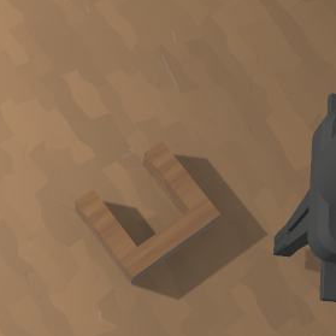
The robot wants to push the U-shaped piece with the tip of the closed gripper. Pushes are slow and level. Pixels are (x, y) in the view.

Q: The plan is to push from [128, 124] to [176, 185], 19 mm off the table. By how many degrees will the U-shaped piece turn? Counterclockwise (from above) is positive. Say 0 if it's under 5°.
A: -27

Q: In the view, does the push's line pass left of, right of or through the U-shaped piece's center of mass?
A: Right of it

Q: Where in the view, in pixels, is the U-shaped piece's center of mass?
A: [152, 219]
